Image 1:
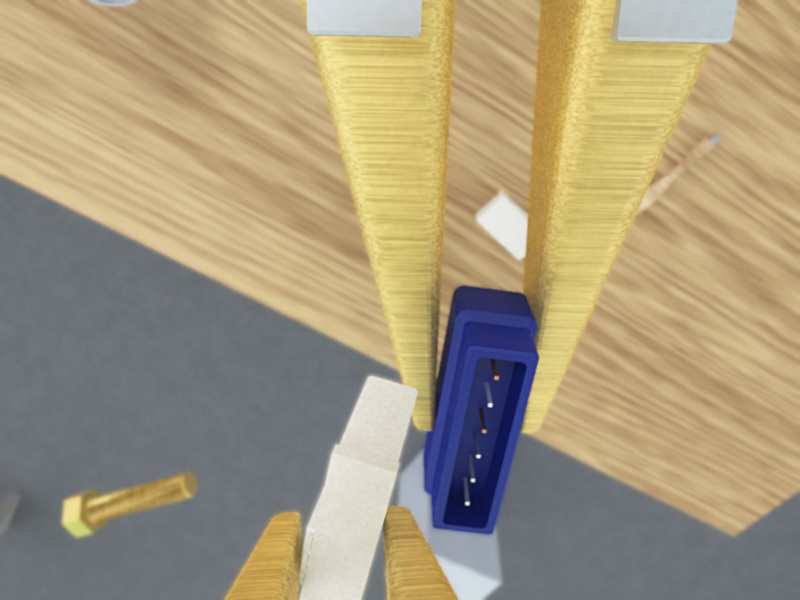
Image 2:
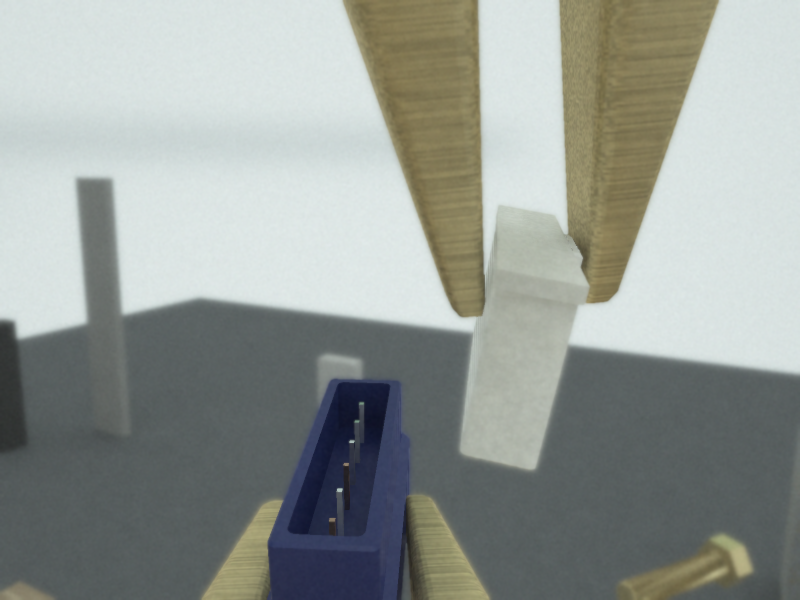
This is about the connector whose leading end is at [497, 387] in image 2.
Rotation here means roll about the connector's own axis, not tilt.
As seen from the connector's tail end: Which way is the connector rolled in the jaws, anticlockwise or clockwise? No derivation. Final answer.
clockwise
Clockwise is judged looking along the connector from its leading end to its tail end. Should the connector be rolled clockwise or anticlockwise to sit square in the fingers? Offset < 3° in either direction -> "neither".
clockwise
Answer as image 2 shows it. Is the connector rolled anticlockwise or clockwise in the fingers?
clockwise
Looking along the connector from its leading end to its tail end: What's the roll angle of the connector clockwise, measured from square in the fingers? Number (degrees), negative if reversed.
-13
